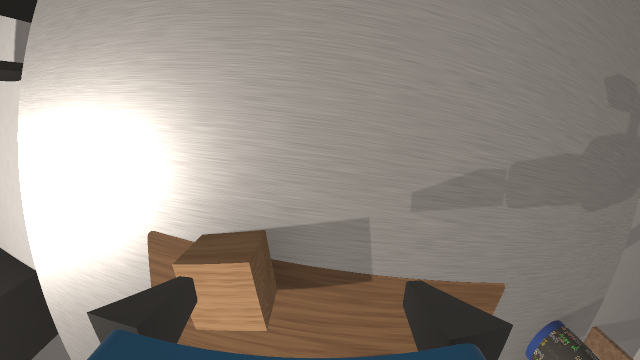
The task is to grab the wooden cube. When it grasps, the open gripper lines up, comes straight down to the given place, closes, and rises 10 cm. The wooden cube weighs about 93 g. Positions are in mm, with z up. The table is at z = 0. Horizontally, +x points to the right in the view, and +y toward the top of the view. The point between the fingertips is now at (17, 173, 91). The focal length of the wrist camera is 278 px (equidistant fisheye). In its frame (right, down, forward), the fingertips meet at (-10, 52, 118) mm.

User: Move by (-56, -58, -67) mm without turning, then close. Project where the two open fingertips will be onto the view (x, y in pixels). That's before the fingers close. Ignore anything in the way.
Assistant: (178, 298) and (297, 308)

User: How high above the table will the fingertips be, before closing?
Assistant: 24 mm

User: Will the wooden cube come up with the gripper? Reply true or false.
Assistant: true

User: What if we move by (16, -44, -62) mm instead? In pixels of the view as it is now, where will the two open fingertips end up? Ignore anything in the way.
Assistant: (258, 295) and (394, 294)

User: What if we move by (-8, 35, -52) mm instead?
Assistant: (208, 193) and (371, 194)

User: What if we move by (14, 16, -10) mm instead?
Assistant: (223, 252) and (429, 252)

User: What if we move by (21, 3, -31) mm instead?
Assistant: (250, 257) and (425, 255)
